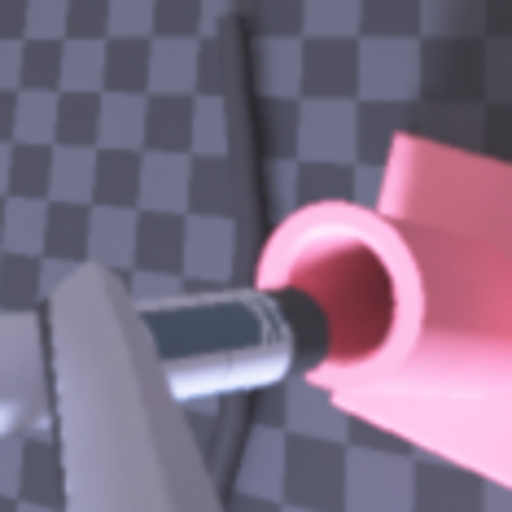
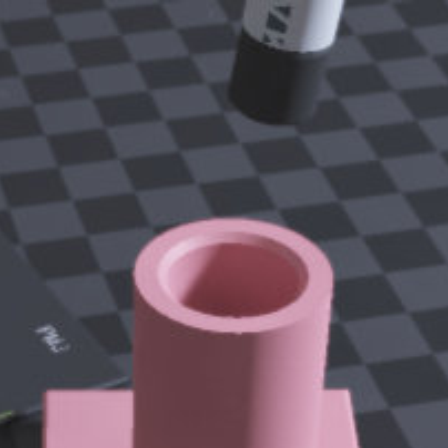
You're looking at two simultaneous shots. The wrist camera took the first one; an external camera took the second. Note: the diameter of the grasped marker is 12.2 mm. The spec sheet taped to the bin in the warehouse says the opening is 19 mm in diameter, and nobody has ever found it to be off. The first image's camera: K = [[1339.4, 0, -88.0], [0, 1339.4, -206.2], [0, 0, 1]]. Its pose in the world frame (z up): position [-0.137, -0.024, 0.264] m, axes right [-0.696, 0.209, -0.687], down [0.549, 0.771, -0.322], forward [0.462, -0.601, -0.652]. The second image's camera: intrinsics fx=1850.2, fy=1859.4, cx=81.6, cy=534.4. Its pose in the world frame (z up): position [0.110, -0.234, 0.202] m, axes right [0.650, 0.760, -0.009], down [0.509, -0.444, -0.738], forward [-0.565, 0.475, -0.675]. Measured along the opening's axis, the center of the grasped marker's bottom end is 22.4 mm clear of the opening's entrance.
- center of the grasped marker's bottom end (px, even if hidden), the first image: [296, 329]
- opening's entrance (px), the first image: [336, 294]
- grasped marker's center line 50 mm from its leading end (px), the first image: [73, 363]
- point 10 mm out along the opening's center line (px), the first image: [305, 289]
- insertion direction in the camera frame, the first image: [0.69, 0.32, 0.65]
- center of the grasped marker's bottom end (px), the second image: [270, 106]
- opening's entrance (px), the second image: [233, 273]
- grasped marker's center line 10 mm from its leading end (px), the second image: [285, 39]
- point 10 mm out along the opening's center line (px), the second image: [236, 212]
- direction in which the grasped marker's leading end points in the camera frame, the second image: [-0.13, 0.73, 0.67]
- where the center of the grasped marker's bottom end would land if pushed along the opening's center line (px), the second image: [261, 246]
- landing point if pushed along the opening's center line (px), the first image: [368, 338]

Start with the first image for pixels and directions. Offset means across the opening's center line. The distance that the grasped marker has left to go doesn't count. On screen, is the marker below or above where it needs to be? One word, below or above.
below

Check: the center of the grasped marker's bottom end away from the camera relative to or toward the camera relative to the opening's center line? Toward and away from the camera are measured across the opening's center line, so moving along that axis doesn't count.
toward

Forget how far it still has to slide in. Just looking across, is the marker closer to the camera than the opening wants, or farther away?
closer

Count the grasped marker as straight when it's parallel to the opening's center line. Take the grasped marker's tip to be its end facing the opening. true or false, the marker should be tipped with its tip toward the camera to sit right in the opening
false

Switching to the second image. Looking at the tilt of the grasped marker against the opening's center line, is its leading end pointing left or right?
left

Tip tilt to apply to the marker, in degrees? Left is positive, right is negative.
-8°
